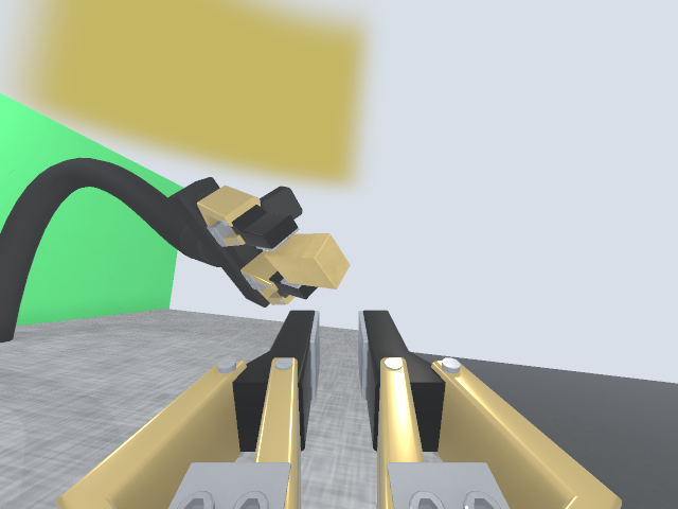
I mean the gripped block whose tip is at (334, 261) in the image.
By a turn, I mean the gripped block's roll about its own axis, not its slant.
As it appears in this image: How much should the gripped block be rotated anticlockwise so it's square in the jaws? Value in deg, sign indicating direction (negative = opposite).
-8
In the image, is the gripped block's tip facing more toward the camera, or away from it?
Toward
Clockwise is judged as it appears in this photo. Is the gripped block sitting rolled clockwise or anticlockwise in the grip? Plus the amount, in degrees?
Anticlockwise, 8°
